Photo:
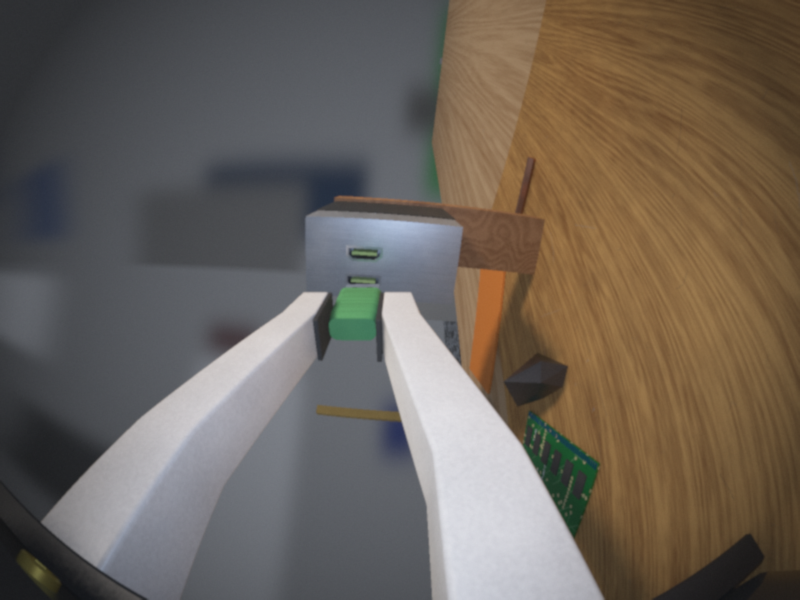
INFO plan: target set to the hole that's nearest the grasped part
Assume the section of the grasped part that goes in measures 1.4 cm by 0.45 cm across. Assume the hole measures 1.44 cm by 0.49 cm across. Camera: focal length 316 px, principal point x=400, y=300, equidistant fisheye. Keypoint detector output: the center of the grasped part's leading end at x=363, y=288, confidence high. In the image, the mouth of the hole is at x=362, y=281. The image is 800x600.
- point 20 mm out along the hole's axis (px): x=357, y=298
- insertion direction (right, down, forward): [0.00, -0.38, 0.92]
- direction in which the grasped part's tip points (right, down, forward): [0.00, -0.41, 0.91]
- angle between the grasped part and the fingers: 3°
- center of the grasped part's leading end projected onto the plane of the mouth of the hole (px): x=366, y=280
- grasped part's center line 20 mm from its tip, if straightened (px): x=357, y=307
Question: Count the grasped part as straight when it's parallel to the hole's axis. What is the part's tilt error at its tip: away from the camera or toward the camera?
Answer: The tip is off by 2° toward the camera.
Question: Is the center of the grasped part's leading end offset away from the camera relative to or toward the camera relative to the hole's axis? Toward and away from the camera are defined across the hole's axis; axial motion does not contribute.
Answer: toward
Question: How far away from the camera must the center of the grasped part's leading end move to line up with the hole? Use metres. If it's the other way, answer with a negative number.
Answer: 0.0010
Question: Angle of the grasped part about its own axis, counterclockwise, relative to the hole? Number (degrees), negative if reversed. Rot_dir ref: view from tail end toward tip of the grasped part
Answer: 5
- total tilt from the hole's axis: 2°
